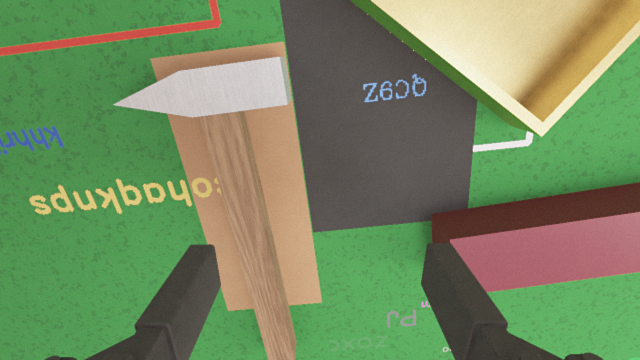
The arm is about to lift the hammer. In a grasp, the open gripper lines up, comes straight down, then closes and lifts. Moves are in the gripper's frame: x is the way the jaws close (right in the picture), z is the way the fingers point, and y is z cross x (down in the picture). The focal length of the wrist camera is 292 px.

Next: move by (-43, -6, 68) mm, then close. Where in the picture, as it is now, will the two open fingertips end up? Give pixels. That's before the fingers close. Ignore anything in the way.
(182, 187) and (319, 186)

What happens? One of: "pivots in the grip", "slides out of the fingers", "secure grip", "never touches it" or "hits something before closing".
secure grip

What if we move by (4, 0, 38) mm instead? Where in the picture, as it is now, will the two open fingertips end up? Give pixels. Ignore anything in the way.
(248, 219) and (406, 218)

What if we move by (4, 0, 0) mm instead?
(228, 265) and (432, 264)

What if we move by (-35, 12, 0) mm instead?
(142, 289) and (339, 288)

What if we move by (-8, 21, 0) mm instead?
(208, 305) and (400, 304)
